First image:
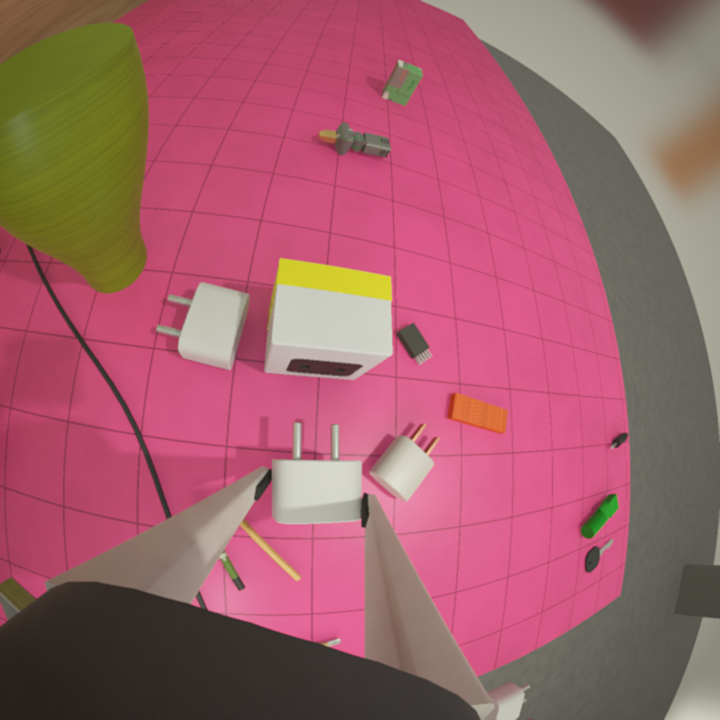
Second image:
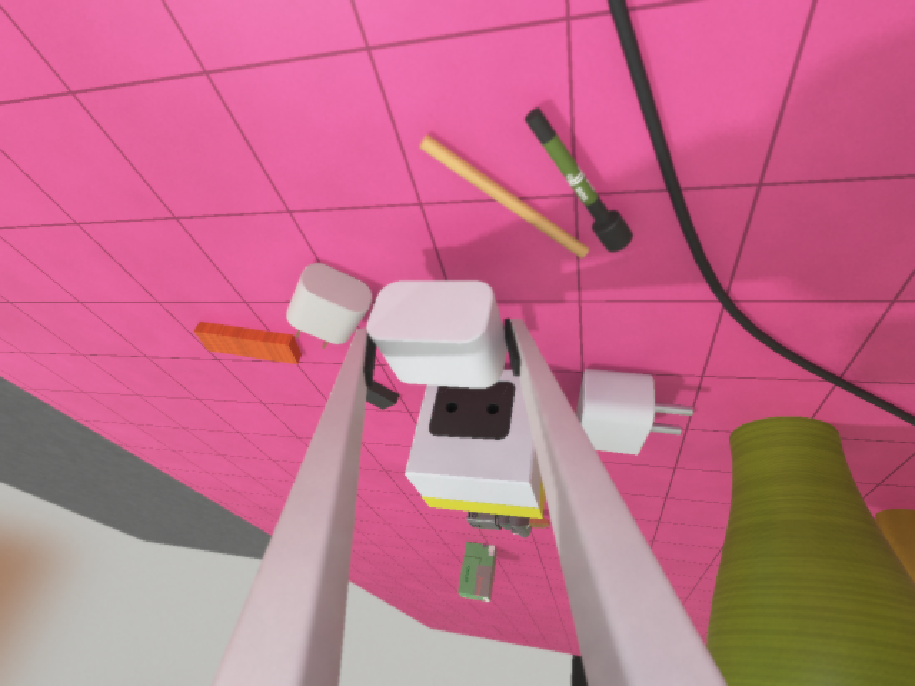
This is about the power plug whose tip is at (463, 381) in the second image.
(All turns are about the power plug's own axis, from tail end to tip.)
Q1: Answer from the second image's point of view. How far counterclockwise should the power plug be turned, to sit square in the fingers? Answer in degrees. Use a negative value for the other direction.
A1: 17
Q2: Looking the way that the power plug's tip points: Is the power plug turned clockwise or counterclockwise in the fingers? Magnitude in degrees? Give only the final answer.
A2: Clockwise, 17°
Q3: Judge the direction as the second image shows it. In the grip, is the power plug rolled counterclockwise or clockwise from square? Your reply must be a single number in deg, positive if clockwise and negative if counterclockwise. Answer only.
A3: 17
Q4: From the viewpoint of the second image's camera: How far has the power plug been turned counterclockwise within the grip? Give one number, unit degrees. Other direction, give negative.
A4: -17
